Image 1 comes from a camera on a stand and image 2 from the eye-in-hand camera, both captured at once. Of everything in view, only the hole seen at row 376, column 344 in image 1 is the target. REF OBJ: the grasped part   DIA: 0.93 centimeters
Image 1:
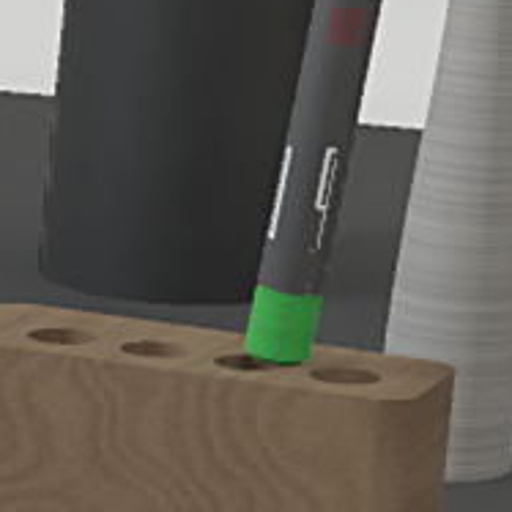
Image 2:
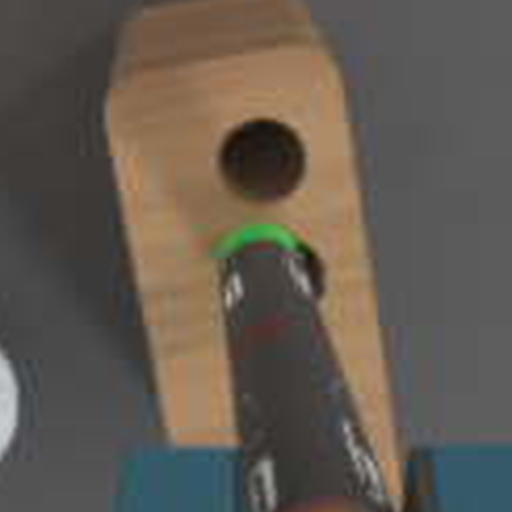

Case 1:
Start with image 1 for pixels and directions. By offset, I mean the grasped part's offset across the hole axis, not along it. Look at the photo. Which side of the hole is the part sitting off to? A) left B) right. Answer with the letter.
A

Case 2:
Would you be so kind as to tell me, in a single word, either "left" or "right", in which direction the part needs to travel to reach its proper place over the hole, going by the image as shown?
right

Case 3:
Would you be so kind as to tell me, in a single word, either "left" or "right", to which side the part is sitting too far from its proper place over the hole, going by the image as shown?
left

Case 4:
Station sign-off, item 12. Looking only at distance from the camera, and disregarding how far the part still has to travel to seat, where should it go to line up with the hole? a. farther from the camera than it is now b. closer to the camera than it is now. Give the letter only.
b

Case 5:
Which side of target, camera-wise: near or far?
Far.

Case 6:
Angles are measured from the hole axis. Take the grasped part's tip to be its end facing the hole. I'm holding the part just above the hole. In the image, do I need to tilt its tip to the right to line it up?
Yes

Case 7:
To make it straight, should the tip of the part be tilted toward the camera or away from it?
The tip should be tilted 3.0° toward the camera.

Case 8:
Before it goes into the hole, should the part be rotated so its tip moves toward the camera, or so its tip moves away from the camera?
It should be rotated so its tip moves toward the camera.
